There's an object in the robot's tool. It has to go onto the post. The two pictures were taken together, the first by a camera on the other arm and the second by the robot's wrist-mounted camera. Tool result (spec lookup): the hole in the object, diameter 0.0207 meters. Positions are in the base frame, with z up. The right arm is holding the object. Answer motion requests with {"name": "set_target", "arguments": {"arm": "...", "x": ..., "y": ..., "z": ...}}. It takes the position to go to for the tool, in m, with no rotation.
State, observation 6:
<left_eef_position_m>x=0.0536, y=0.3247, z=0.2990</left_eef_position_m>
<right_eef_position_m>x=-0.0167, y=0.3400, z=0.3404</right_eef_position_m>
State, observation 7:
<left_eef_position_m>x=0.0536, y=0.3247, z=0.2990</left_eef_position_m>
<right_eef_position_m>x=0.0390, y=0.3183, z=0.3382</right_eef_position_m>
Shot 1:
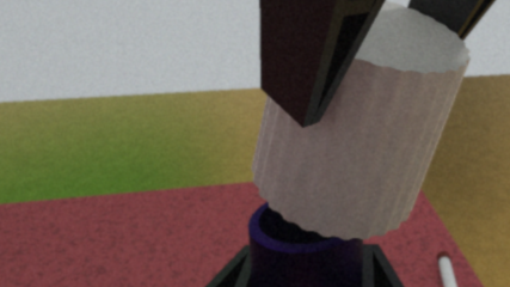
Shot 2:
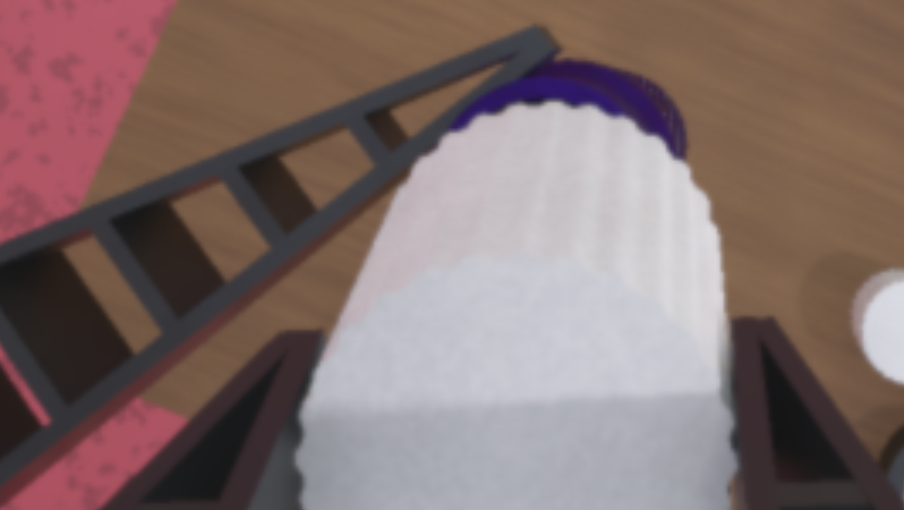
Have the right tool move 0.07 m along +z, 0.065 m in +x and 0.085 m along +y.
{"name": "set_target", "arguments": {"arm": "right", "x": 0.1040, "y": 0.4033, "z": 0.4082}}
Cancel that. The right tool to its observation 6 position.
{"name": "set_target", "arguments": {"arm": "right", "x": -0.0167, "y": 0.3400, "z": 0.3404}}
